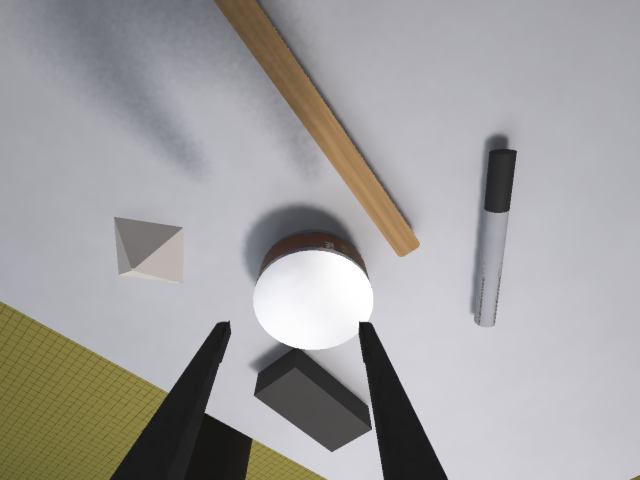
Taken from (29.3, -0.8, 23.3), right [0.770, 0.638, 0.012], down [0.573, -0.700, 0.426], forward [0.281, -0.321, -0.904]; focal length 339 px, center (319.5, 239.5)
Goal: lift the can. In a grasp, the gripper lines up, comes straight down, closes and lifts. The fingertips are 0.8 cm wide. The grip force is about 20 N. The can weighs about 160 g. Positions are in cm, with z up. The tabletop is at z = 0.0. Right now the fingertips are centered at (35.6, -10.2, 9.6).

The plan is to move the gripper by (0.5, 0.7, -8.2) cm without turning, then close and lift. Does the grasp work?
No.

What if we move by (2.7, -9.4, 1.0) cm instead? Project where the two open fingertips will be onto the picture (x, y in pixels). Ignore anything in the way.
(176, 458) and (287, 458)

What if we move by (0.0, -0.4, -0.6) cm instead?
(229, 324) and (353, 324)

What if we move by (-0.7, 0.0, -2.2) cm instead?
(229, 295) and (345, 295)

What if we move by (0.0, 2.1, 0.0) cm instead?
(254, 299) and (388, 299)
